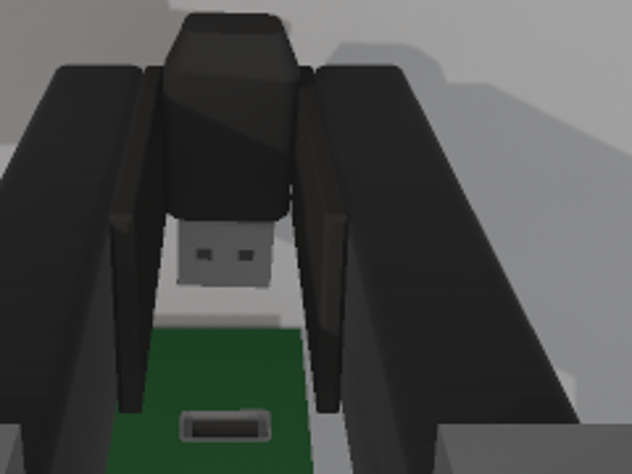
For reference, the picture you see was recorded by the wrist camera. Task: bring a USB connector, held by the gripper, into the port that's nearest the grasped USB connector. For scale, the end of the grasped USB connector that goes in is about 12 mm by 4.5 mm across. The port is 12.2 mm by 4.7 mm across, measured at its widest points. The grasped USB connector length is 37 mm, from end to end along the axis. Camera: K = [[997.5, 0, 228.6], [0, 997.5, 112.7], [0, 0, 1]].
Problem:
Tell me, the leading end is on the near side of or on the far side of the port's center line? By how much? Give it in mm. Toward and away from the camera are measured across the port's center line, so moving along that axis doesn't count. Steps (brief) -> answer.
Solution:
Leading end at (223, 276), port at (225, 425)
Gap along the axis ≈ 27.7 mm
Pushed straight in, it lands at (224, 416)
Its miss has a component of 9.0 px to the far side
Scale that way ≈ 5.58 px/mm
Offset = 9.0 / 5.58 = 1.6 mm
So: far side, 1.6 mm
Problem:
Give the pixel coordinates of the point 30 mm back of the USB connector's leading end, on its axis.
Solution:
(231, 81)
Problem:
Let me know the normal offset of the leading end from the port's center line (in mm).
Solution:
1.6 mm
